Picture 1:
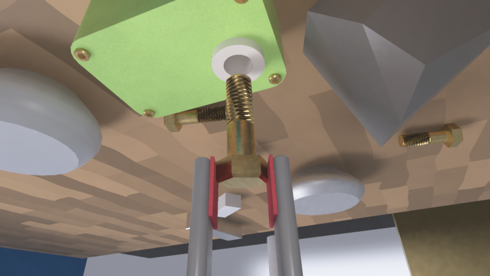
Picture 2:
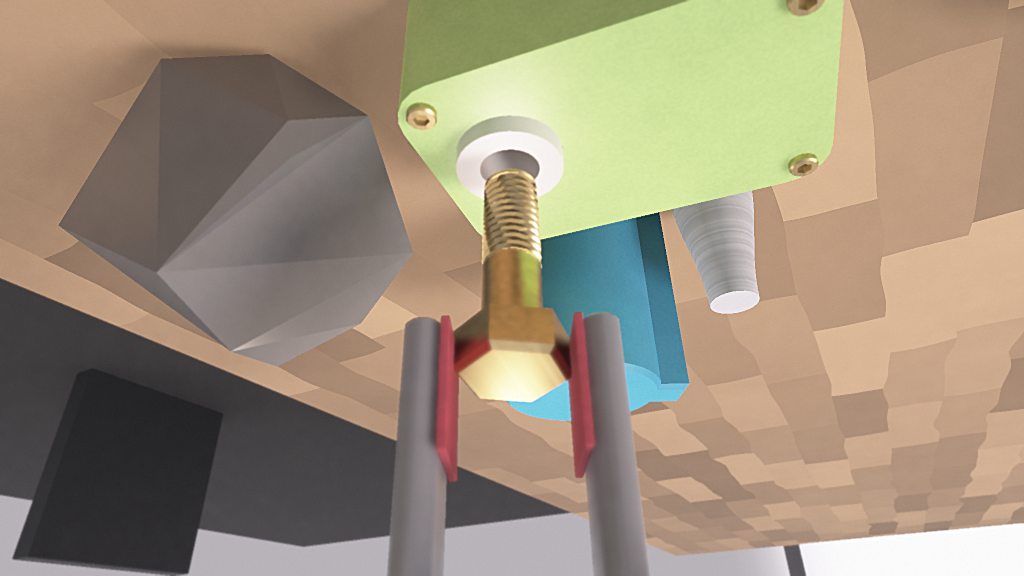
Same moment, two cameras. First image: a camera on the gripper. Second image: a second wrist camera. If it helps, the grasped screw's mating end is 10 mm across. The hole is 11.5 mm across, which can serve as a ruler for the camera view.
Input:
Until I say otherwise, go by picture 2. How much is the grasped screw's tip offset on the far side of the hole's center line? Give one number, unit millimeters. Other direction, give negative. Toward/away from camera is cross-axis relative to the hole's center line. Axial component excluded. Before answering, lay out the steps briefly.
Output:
Picture 2: tip at (510, 187), hole at (510, 169)
Picture 1: tip at (238, 81), hole at (238, 66)
Let g be the gap along the axis, d the offset away from picture 2's camera, and s the offset to the right in picture 2
s ≈ 0.0 mm
In picture 2 it looks 3.2 mm out along the axis: 0.76 g + 0.65 d = 3.2
In picture 1 it looks 5.5 mm out along the axis: 0.7 g - 0.72 d + 0.01 s = 5.5
Solving: g = 5.9 mm, d = -1.9 mm
Answer: -1.9
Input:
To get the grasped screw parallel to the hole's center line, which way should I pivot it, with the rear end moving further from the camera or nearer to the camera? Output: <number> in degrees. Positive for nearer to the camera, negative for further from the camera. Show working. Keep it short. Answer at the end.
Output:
If it were straight, the grasped screw would be seen about 51° from end-on
It's seen about 43° from end-on
Its rear end leans 51 - 43 = 8° nearer to the camera, so its tip points further from the camera
Answer: -8
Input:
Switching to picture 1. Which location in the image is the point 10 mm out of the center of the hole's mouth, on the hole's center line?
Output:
(238, 85)
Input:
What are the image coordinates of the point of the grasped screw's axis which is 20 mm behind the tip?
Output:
(240, 128)
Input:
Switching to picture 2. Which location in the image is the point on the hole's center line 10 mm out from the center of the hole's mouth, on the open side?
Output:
(511, 212)
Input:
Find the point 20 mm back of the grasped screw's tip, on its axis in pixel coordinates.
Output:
(511, 272)
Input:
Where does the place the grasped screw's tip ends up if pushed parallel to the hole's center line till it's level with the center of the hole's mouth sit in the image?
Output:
(509, 163)
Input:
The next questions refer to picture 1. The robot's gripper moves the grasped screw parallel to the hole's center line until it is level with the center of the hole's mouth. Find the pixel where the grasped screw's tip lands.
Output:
(238, 69)
